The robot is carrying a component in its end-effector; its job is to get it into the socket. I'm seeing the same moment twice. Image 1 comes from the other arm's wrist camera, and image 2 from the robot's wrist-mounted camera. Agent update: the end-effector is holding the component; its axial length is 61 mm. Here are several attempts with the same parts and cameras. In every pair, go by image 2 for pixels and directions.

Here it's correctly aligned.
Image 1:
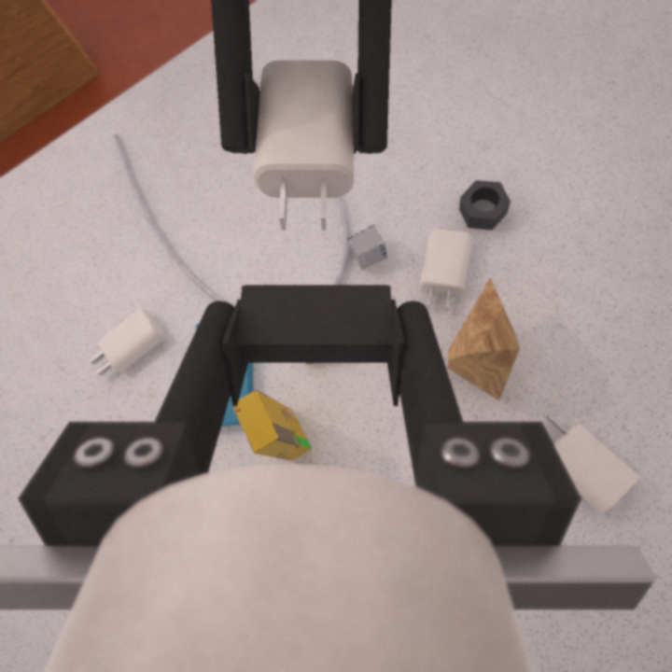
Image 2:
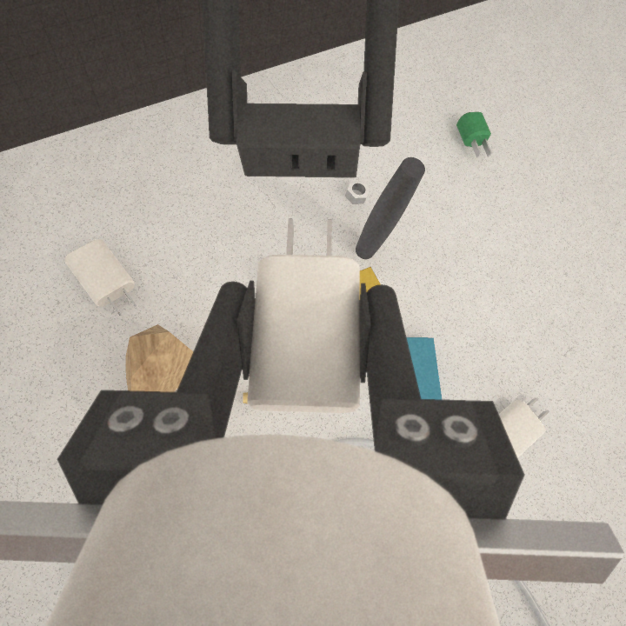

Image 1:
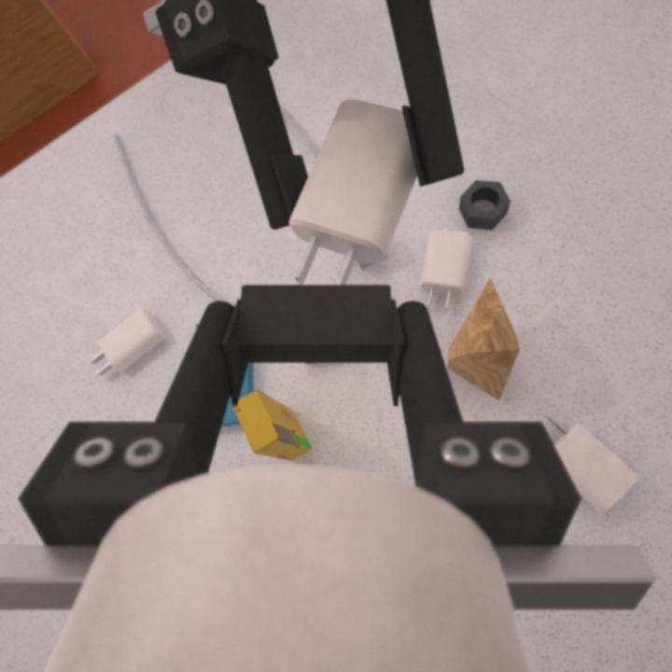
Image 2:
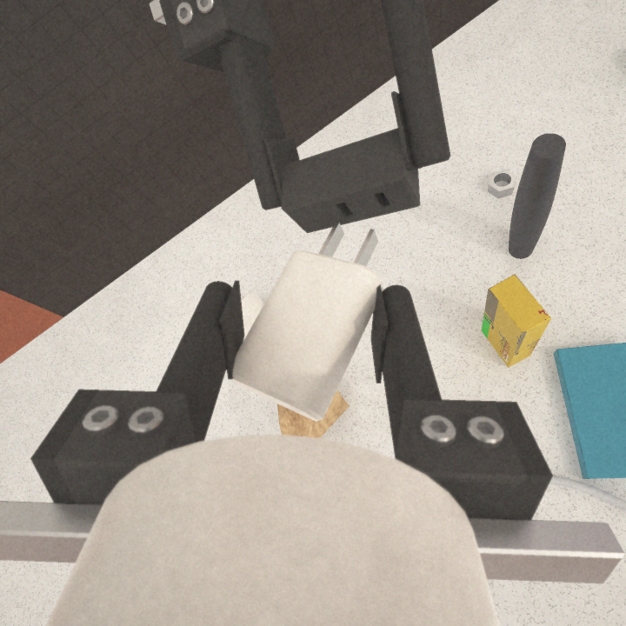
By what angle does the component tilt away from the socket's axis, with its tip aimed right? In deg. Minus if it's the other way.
24
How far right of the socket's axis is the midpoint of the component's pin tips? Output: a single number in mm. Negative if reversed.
-2
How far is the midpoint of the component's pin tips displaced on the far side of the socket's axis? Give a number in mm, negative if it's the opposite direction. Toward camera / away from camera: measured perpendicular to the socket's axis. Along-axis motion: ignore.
7

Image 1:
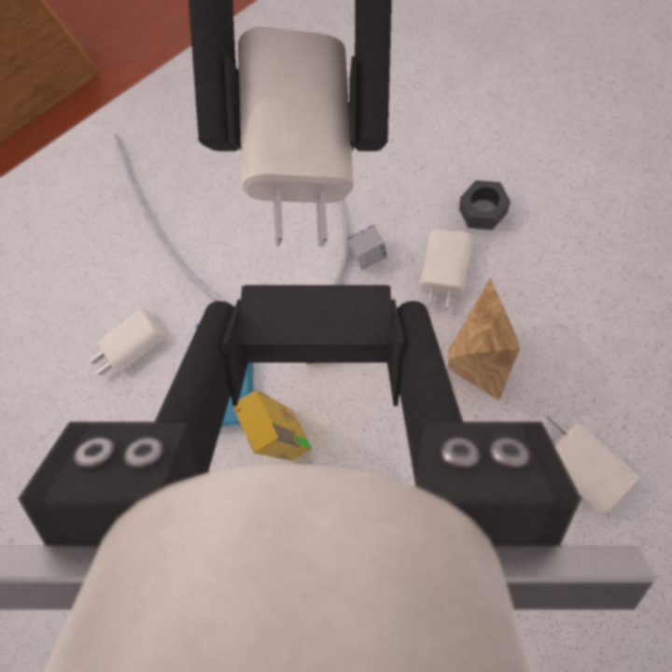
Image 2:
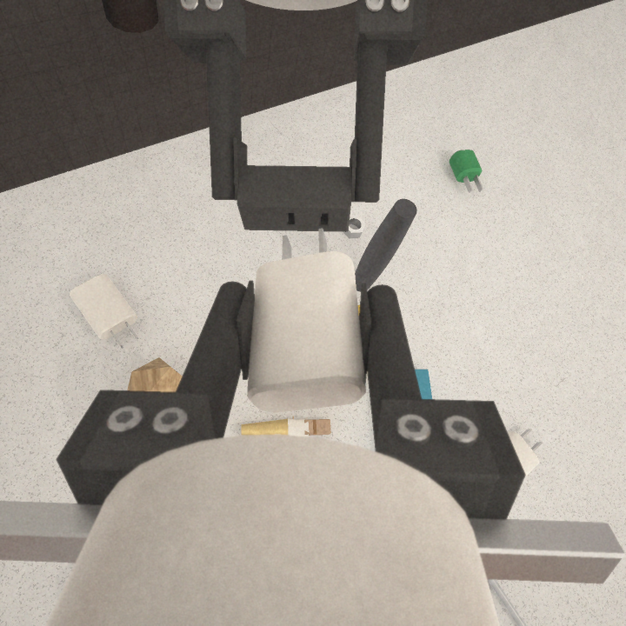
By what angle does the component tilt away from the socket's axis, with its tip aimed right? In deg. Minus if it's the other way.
-2
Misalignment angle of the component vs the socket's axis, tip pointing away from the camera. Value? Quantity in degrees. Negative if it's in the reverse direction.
14
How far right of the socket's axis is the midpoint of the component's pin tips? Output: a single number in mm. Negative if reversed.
-1
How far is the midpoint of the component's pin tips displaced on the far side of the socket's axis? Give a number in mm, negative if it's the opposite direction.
-8

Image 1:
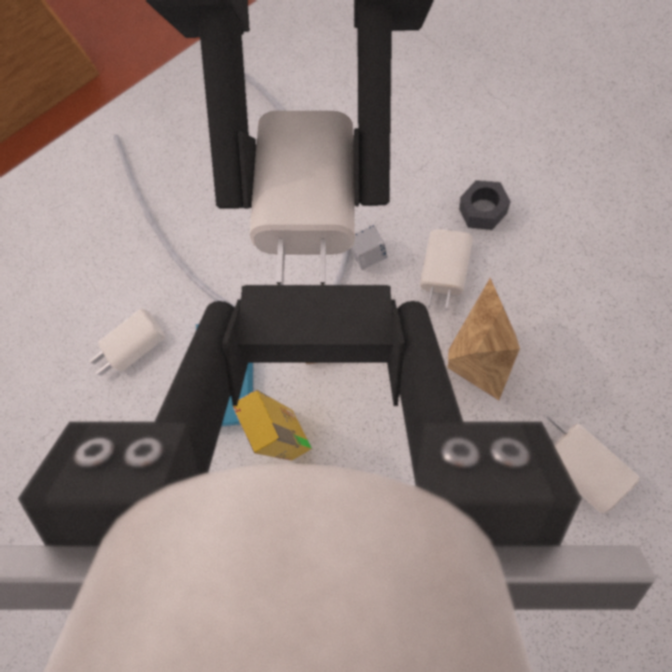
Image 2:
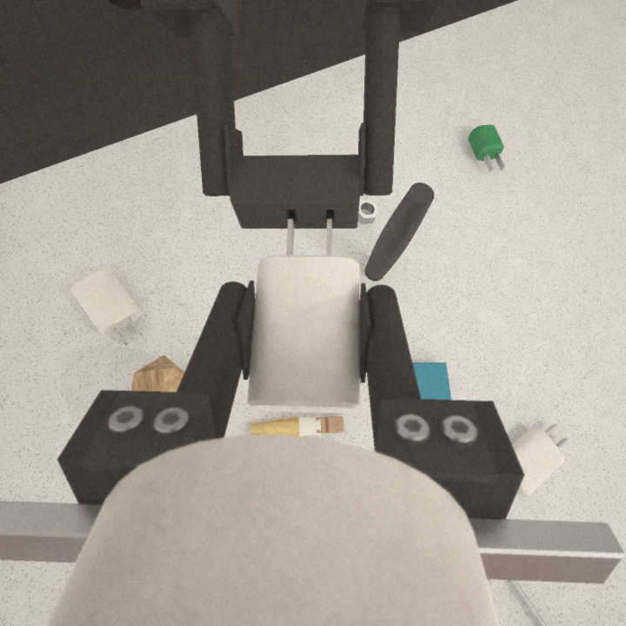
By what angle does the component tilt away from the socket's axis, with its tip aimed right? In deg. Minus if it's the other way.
0
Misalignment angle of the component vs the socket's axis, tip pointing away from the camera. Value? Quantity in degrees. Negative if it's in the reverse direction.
0
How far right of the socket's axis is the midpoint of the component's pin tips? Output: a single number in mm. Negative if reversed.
0
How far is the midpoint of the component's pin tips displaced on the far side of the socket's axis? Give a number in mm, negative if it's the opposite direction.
0

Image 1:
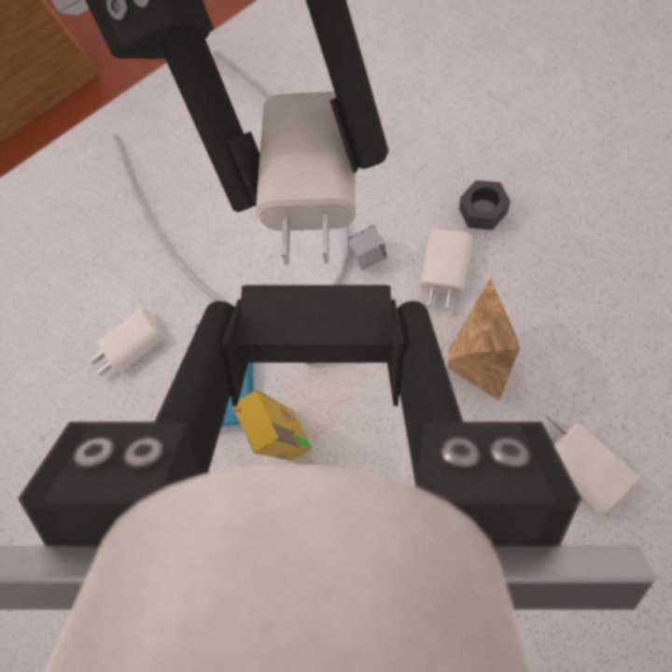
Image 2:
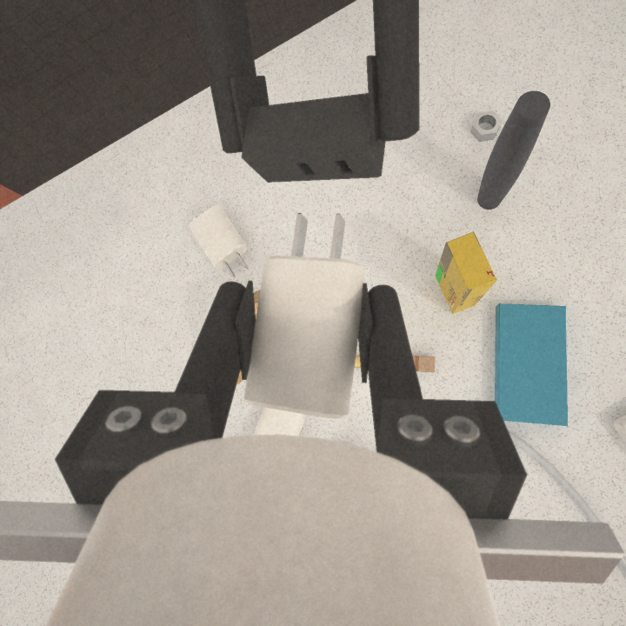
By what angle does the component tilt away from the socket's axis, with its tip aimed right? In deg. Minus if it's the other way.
0
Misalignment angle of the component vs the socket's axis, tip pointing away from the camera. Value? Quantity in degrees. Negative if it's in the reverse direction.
0
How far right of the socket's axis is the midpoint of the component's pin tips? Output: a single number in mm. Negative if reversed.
1
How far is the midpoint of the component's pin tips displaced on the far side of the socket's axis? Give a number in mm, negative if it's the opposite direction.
4

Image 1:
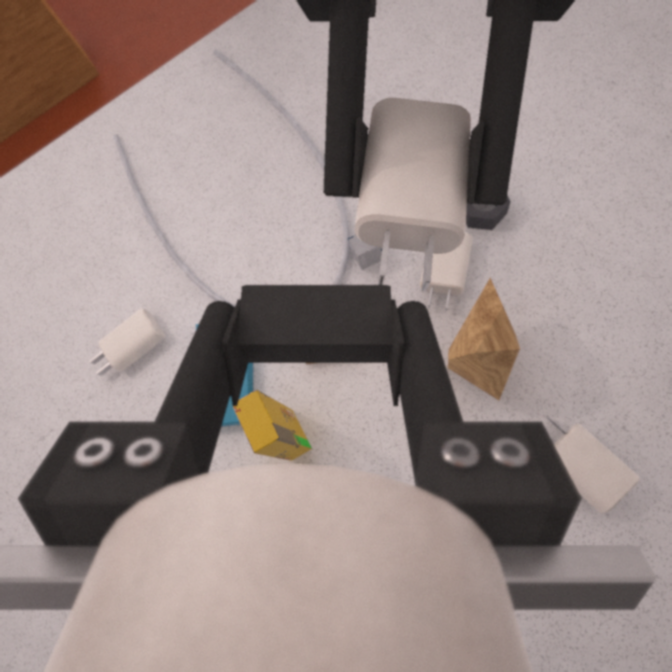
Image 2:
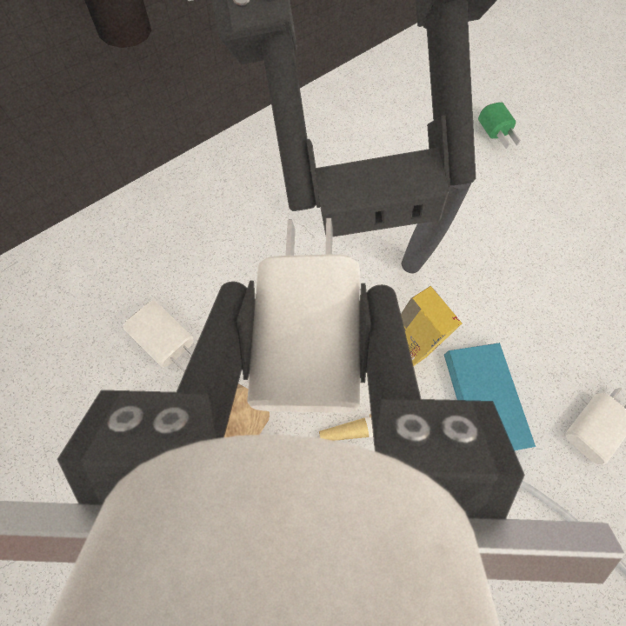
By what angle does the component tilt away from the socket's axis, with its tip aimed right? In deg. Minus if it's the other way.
8
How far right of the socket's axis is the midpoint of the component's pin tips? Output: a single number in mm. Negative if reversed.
-29
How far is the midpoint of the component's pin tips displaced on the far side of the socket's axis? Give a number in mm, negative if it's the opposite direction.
-7
